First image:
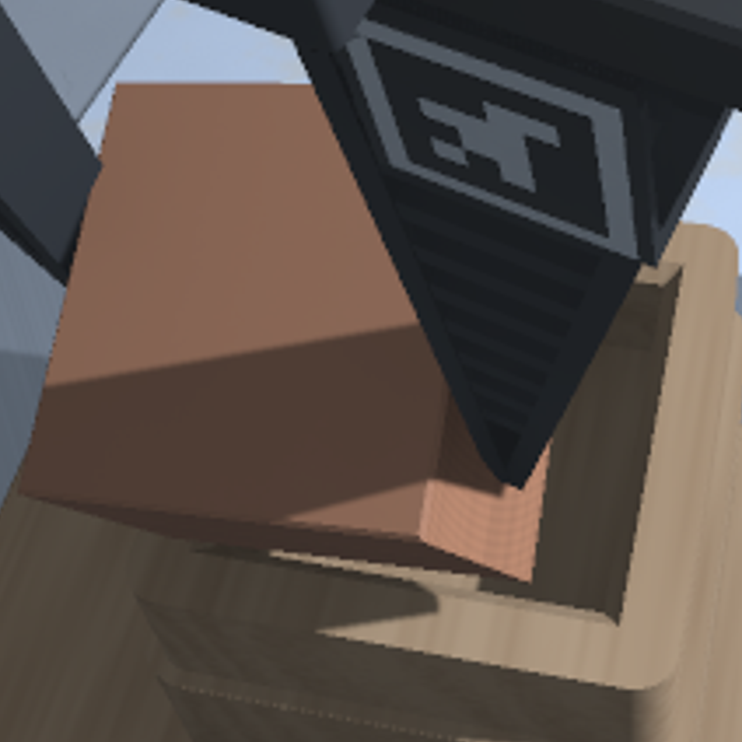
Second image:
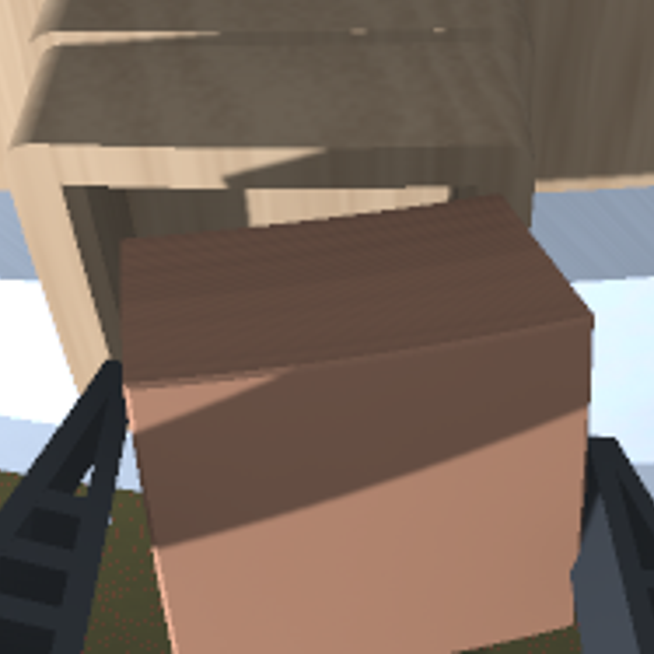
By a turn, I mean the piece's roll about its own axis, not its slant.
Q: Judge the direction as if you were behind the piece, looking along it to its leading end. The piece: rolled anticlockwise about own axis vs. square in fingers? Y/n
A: yes
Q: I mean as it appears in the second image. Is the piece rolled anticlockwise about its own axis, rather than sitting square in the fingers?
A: yes
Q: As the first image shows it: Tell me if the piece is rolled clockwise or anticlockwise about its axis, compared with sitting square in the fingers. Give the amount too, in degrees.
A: 16.6° anticlockwise
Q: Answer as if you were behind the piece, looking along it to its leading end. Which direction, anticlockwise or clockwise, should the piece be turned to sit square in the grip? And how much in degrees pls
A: 16.6° clockwise
